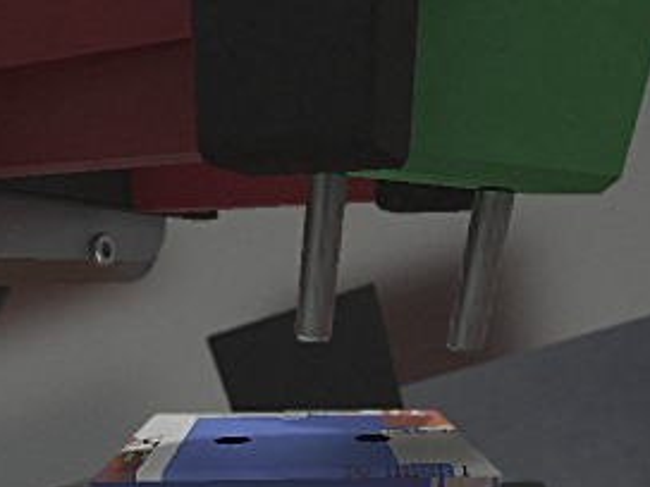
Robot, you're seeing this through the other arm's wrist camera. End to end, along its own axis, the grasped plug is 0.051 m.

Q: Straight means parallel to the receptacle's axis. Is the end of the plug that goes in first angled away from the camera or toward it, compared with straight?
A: away

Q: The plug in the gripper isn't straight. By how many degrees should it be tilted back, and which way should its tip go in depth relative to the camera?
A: 4.3°, tip toward the camera

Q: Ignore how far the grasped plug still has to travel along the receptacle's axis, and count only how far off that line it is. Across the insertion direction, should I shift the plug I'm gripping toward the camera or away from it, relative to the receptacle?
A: I should shift it away from the camera.

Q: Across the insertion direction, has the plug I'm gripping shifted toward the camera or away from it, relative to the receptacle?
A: It has shifted toward the camera.

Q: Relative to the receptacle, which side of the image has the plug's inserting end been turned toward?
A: Left

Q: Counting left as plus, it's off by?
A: -10.9 mm

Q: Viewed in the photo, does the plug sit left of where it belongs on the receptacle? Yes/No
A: No

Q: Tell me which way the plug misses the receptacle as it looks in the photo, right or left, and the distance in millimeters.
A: Right, 10.9 millimeters
